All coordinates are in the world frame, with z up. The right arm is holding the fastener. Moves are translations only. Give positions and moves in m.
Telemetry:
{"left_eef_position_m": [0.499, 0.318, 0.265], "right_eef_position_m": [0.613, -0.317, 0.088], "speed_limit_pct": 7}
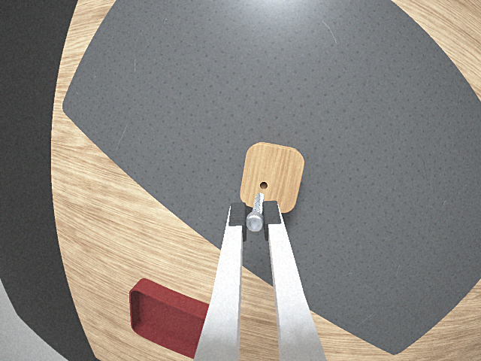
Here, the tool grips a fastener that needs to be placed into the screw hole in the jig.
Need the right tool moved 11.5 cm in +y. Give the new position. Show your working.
Now at [0.613, -0.317, 0.088]
Move by [0.000, 0.115, 0.000]
x: 0.613 + 0.000 = 0.613
y: -0.317 + 0.115 = -0.202
z: 0.088 + 0.000 = 0.088
Answer: [0.613, -0.202, 0.088]
